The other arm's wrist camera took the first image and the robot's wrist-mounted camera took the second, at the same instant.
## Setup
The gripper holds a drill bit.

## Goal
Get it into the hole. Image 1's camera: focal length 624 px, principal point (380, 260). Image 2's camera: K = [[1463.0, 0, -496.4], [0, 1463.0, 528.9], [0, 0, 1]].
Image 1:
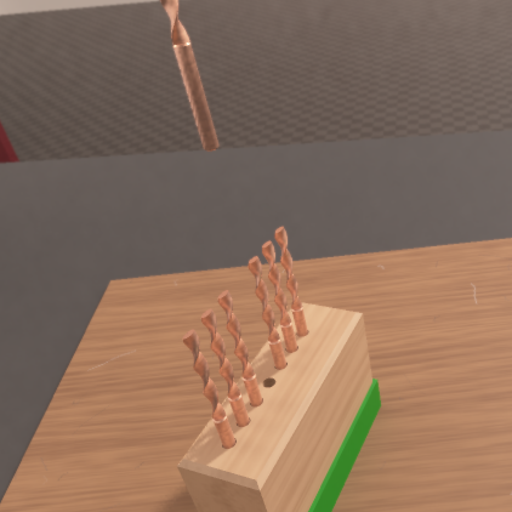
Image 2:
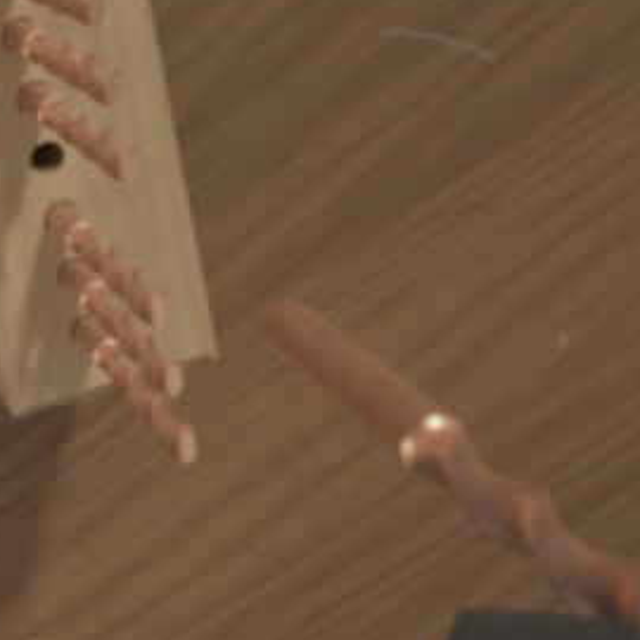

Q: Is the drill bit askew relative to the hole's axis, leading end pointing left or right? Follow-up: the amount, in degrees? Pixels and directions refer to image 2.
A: 1° right
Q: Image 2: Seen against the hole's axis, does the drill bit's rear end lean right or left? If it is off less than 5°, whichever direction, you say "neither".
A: neither
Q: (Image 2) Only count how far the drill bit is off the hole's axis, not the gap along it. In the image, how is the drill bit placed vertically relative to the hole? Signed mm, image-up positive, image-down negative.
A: +2.6 mm
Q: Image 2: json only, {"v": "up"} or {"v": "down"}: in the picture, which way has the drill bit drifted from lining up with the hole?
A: {"v": "up"}
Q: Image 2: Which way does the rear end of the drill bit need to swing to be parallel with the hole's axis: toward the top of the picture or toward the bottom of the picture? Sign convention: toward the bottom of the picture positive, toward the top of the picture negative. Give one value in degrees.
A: 0
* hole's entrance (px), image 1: (269, 382)
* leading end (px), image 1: (211, 148)
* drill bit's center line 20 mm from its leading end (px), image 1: (187, 63)
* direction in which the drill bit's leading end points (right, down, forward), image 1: [0.11, 0.81, 0.58]
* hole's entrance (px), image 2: (47, 157)
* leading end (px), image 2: (288, 324)
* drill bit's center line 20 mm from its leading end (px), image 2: (405, 421)
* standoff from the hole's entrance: 76.6 mm
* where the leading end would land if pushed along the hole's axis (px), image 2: (48, 136)
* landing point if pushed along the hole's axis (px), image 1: (275, 377)
